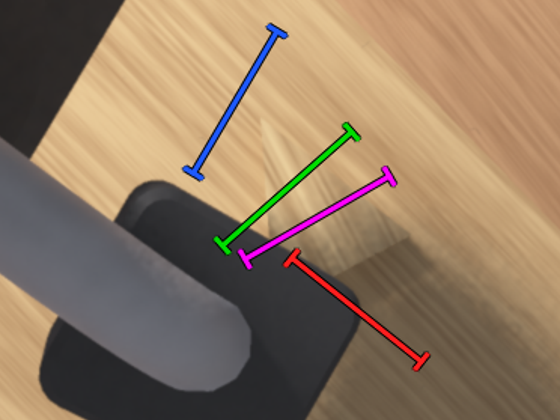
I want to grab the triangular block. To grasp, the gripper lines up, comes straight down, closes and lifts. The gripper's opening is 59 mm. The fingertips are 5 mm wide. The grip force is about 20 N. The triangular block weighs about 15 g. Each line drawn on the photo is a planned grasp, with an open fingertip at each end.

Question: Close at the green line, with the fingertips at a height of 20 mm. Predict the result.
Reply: A finger catches its edge, and pushes it aside.
